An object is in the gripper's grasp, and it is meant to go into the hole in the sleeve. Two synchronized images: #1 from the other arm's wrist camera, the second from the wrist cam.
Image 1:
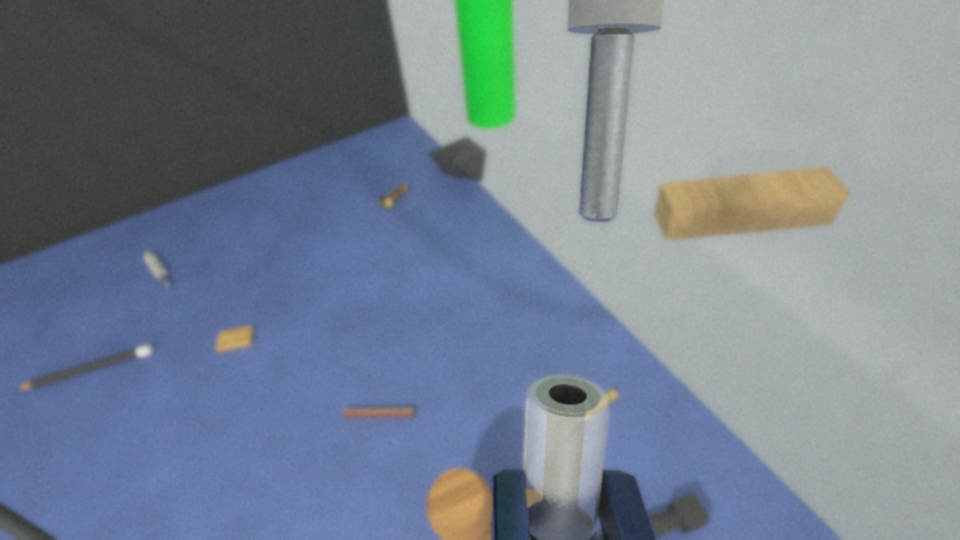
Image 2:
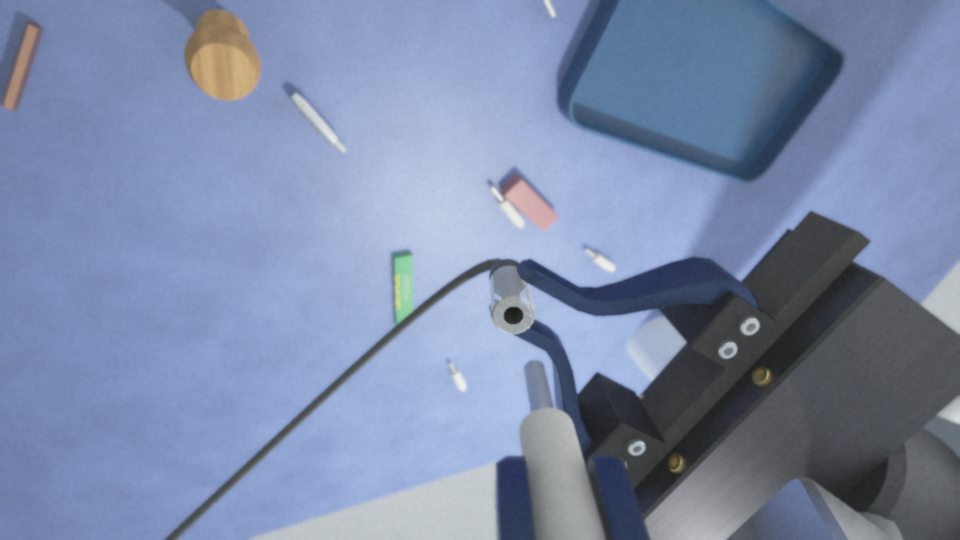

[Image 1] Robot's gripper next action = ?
Shift the object 1.8 mm left and 1.4 mm away from the camera. Then push it straight in.
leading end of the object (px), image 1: (597, 219)
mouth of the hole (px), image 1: (567, 394)
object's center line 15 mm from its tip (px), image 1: (610, 64)
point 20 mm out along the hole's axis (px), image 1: (578, 237)
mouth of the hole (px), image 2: (513, 315)
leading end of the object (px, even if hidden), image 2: (533, 367)
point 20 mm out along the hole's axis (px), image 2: (520, 361)
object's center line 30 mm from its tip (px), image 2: (558, 490)
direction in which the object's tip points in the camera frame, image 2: [-0.01, -0.36, 0.93]
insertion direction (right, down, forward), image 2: [-0.01, -0.36, 0.93]
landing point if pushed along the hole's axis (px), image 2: (523, 314)
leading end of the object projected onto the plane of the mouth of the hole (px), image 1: (582, 403)
